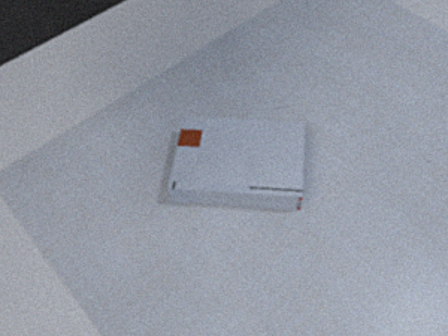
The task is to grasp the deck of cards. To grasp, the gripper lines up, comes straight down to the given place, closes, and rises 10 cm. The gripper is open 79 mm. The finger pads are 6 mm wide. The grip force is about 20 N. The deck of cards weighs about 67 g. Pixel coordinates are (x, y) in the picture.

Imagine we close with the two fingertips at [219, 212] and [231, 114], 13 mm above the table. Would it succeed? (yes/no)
yes
